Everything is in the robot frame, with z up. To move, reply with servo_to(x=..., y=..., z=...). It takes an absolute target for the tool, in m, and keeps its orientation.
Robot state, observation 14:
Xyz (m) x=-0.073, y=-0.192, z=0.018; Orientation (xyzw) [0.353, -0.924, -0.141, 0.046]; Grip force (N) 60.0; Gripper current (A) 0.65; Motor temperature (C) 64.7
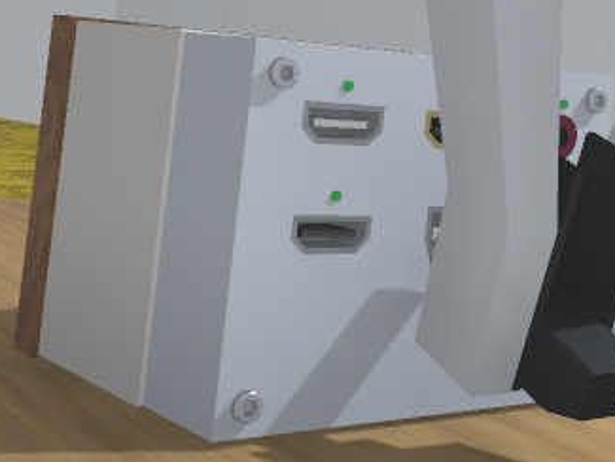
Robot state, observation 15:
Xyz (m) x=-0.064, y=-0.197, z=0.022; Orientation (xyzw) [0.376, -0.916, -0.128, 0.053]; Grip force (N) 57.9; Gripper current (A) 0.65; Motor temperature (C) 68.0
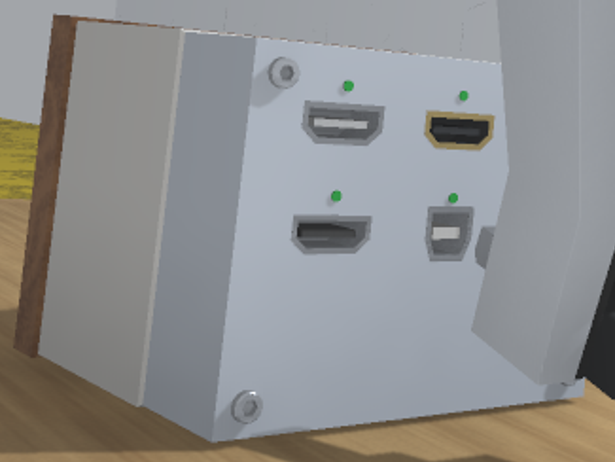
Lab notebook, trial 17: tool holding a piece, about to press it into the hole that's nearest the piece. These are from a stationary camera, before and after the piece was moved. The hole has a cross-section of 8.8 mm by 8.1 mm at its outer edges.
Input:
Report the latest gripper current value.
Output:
0.65 A
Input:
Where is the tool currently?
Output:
x=-0.064, y=-0.197, z=0.022
